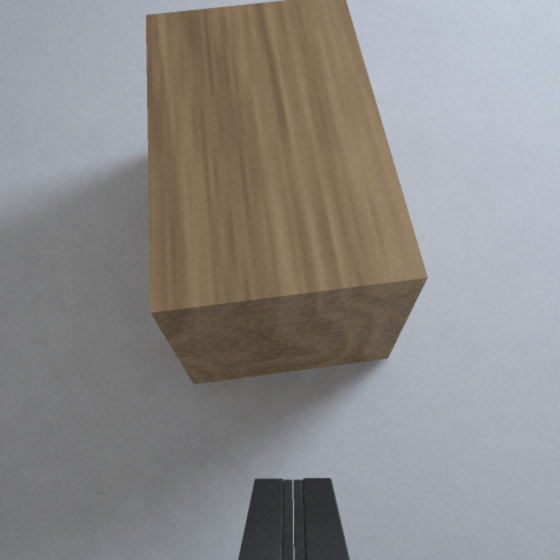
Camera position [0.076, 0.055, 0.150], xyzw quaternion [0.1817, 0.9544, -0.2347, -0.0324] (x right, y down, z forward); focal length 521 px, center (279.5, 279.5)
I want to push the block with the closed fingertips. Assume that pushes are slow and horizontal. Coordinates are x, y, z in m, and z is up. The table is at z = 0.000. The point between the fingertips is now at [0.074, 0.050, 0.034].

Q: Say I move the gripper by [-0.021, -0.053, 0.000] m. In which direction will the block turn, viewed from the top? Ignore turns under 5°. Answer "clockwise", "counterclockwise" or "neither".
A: neither

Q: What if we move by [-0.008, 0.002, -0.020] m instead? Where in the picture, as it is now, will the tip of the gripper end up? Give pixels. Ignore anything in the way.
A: [328, 514]

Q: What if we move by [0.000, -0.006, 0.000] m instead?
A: [283, 488]

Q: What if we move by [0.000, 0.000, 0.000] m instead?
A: [294, 519]
